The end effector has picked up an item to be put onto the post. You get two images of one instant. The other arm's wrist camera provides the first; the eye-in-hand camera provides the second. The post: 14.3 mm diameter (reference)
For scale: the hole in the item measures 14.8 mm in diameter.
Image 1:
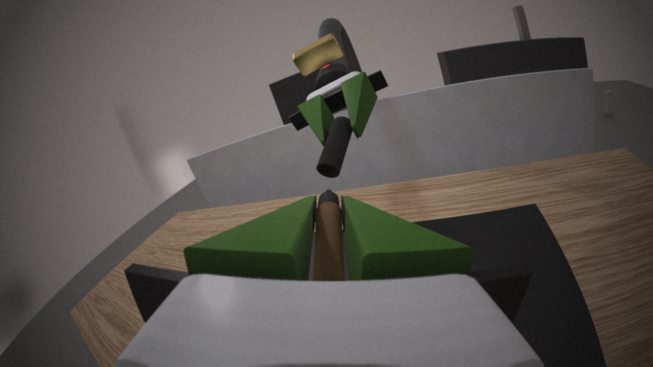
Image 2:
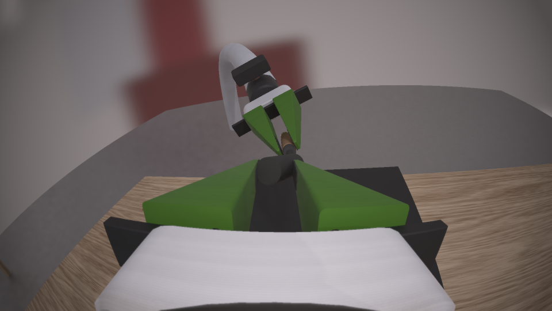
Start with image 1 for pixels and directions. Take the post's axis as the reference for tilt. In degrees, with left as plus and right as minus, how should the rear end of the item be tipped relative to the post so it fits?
+15°
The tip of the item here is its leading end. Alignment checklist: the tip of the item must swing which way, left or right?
right
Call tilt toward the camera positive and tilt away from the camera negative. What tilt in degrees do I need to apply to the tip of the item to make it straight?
+21°
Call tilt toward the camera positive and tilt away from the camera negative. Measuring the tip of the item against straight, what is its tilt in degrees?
-21°
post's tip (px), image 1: (328, 192)
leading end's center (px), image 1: (327, 171)
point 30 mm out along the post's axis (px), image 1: (328, 167)
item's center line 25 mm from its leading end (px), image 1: (335, 146)
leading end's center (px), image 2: (294, 164)
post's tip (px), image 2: (290, 154)
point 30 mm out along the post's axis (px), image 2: (292, 162)
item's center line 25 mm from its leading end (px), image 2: (283, 167)
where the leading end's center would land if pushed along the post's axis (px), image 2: (291, 156)
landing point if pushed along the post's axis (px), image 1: (327, 194)
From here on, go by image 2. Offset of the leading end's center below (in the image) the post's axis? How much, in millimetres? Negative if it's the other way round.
1.6
